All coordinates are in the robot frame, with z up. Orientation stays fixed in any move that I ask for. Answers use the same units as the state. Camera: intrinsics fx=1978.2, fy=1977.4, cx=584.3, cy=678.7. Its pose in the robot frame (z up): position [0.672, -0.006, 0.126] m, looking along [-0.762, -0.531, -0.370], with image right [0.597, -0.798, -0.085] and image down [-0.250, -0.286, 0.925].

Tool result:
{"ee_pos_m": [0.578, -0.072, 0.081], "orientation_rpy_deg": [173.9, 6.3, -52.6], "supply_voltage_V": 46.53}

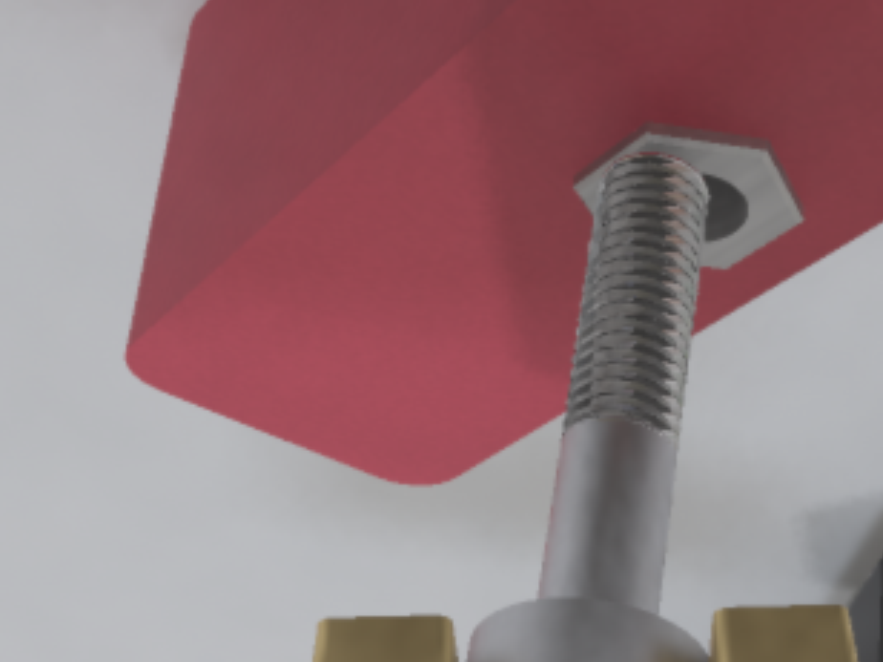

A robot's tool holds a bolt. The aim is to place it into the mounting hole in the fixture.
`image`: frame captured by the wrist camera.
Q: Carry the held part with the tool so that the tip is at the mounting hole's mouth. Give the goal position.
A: [0.575, -0.078, 0.078]
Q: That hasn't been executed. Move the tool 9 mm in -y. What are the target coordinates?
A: [0.578, -0.081, 0.081]
